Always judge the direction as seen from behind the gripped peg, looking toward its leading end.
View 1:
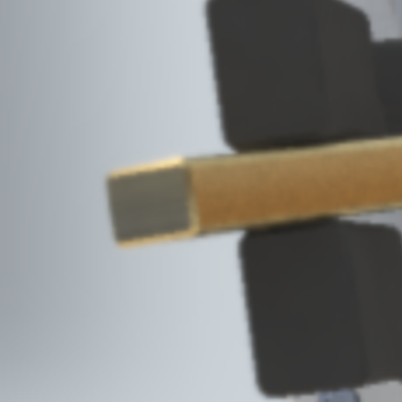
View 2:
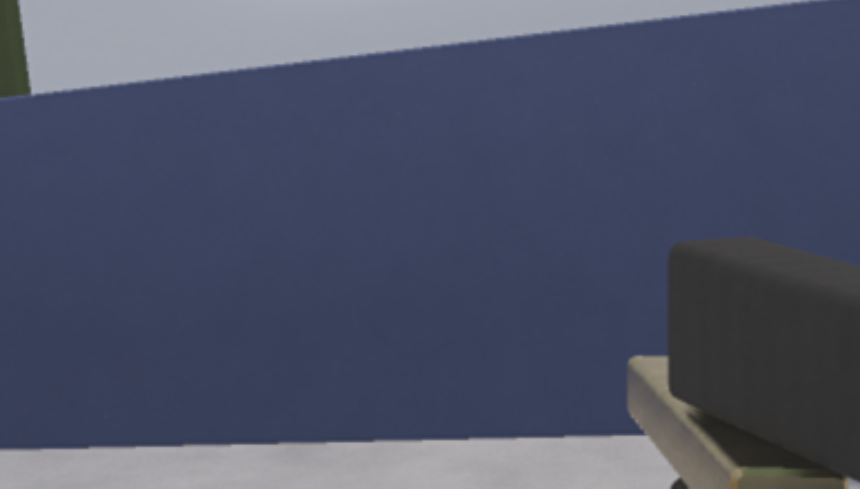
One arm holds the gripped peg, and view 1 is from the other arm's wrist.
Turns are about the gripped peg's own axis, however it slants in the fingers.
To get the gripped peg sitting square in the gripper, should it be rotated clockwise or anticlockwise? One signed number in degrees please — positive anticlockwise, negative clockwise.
0
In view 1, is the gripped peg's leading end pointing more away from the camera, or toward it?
toward
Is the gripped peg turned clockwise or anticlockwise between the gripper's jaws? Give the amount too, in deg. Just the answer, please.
0°
